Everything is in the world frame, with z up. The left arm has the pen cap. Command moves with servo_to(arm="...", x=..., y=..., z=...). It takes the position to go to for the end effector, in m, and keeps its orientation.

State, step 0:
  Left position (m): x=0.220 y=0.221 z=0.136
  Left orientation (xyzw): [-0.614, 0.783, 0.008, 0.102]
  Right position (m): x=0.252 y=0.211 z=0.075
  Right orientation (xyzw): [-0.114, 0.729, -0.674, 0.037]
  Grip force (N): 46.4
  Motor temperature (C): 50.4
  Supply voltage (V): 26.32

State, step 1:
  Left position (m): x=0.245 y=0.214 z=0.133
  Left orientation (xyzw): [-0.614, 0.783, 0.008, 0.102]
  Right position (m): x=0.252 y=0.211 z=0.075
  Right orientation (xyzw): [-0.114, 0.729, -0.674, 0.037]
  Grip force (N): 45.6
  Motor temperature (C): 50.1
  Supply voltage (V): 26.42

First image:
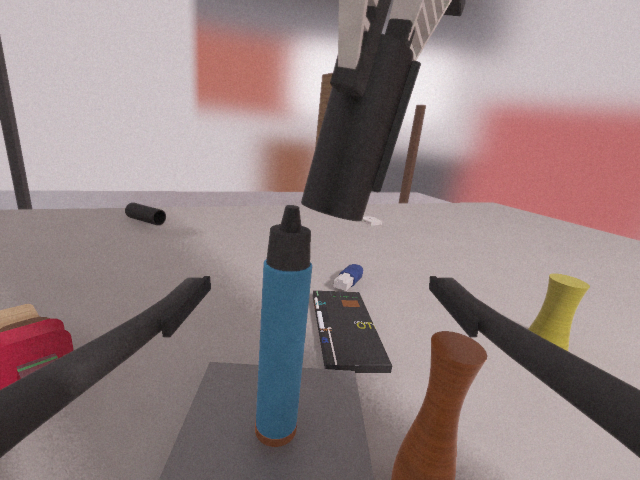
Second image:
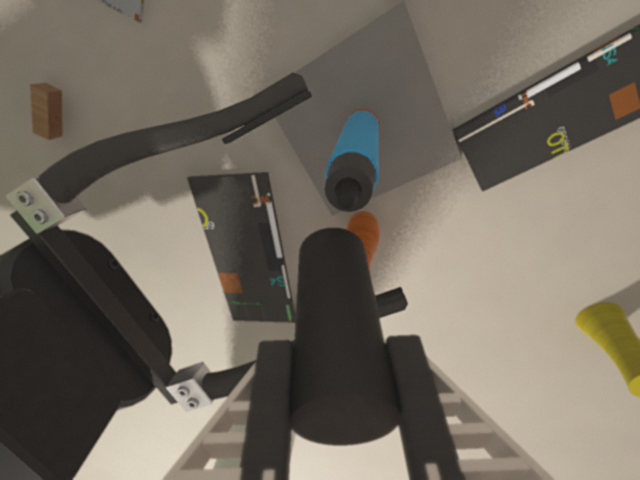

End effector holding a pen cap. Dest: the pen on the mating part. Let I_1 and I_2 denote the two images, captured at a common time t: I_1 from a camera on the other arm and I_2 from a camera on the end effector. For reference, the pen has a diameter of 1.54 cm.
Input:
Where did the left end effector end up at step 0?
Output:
x=0.220 y=0.221 z=0.136
